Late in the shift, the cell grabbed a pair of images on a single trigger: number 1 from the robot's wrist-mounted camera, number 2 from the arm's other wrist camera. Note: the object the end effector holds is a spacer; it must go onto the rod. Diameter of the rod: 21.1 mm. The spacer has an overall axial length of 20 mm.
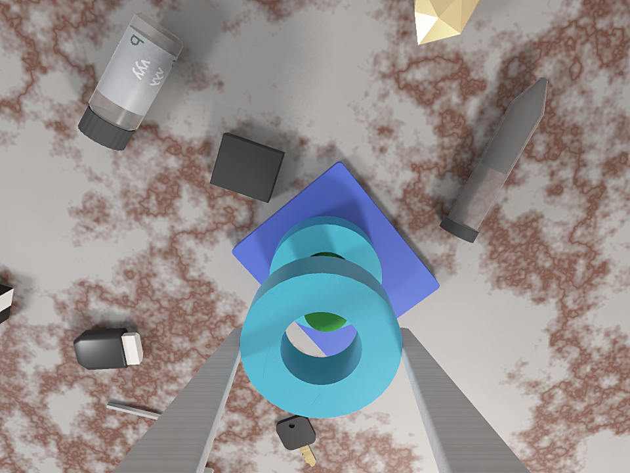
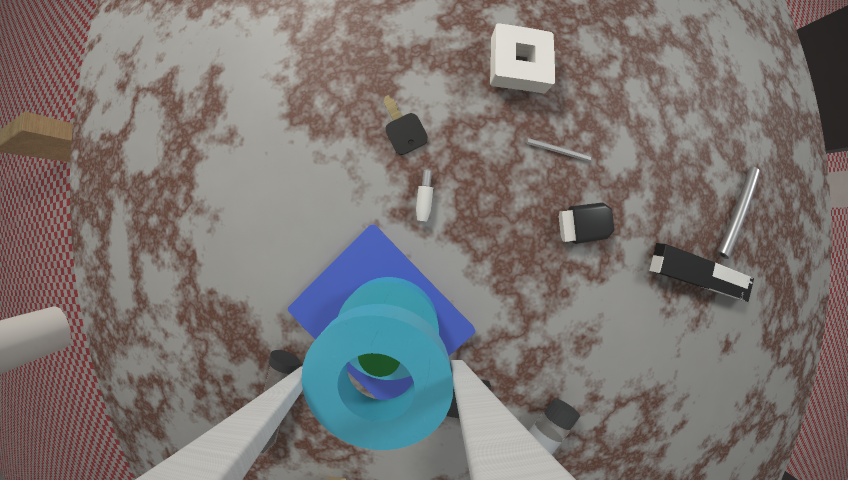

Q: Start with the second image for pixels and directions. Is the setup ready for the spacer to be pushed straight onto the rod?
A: Yes. It's lined up and straight, so slide it straight on.
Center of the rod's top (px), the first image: [326, 311]
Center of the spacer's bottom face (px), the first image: [321, 324]
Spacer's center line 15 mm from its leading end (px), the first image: [321, 342]
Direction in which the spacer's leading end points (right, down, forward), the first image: [0.00, -0.27, 0.96]
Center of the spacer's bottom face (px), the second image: [381, 369]
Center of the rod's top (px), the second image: [379, 357]
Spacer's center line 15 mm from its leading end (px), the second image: [377, 383]
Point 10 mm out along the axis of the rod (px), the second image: [376, 365]
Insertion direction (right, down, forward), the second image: [0.00, -0.05, 1.00]
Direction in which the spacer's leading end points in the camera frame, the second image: [-0.01, -0.05, 1.00]
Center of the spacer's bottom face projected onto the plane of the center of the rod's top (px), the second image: [384, 358]
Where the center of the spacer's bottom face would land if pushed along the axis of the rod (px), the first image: [321, 310]

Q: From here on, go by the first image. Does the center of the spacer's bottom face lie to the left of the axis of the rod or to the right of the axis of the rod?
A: Left
